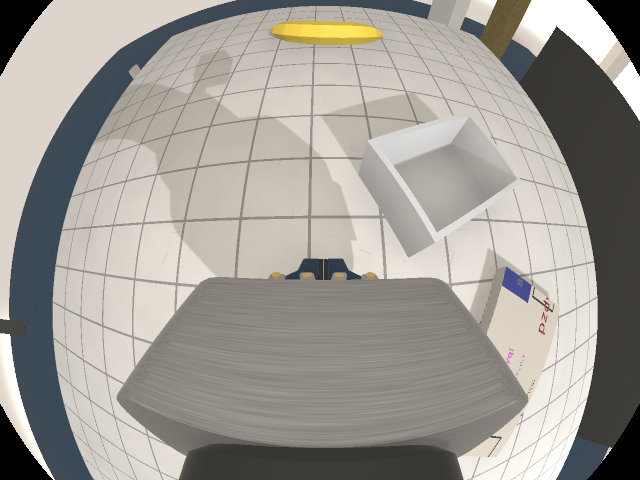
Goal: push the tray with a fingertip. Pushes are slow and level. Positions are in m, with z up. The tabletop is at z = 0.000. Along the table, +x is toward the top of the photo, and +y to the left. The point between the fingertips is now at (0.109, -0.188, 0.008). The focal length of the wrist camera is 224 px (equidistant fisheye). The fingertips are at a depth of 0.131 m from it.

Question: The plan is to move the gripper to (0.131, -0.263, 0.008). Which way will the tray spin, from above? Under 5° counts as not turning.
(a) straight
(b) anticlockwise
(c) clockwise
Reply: b

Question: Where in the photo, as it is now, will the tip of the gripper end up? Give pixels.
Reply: (435, 234)

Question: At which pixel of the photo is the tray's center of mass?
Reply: (443, 178)
